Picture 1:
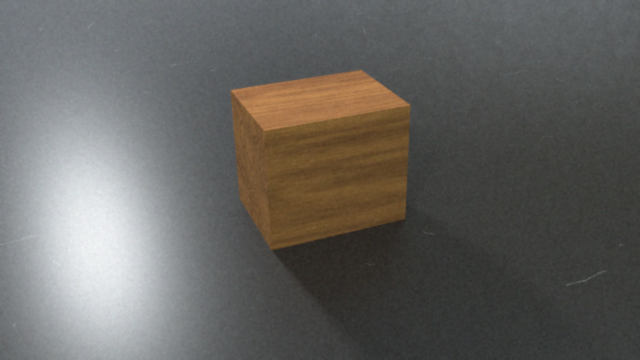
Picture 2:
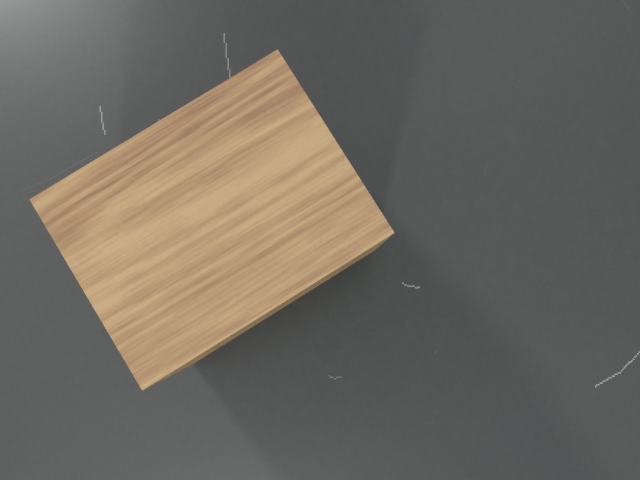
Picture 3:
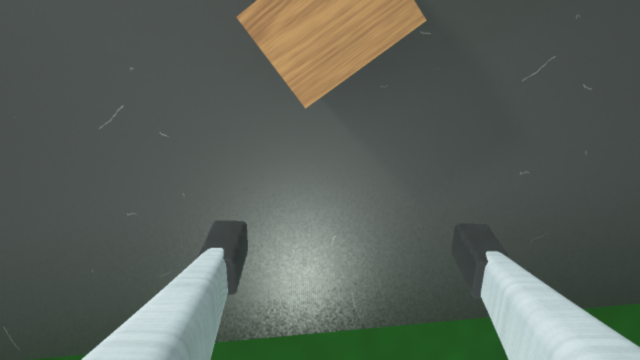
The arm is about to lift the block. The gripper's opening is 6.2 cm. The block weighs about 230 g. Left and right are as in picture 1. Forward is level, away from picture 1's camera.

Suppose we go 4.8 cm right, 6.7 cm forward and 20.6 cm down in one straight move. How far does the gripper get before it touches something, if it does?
About 16.2 cm
